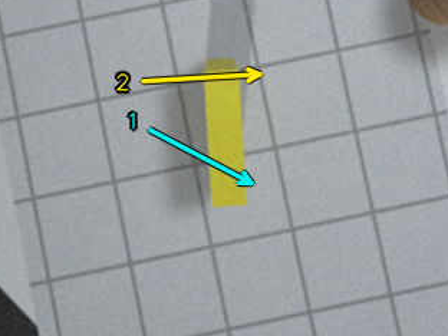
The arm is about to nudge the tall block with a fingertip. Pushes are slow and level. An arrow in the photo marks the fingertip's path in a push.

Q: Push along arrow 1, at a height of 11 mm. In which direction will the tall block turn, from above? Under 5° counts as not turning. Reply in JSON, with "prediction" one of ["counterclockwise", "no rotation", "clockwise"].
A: {"prediction": "counterclockwise"}
